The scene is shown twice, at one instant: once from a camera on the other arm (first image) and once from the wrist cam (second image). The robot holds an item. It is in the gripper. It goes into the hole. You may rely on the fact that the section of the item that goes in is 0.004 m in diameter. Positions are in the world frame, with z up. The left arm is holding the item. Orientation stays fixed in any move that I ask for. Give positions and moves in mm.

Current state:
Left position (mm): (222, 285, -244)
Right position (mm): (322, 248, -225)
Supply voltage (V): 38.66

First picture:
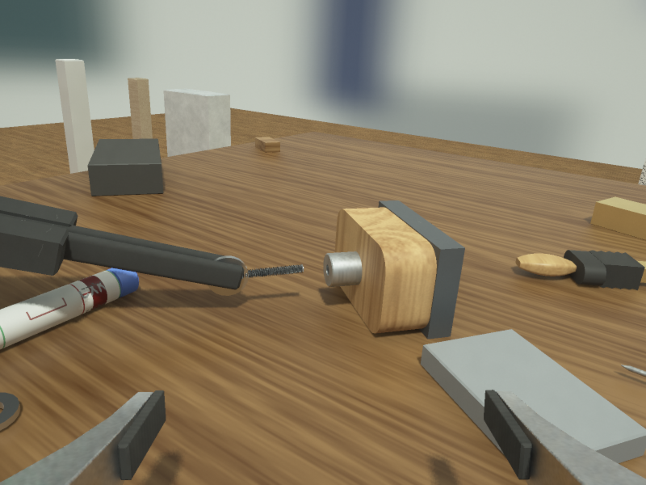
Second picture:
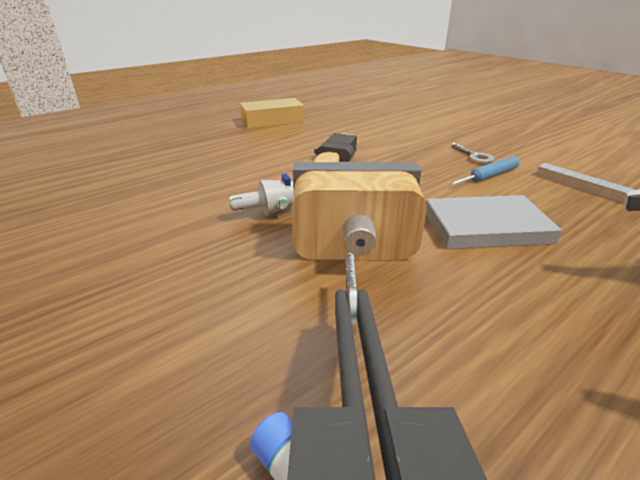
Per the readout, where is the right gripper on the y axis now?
248
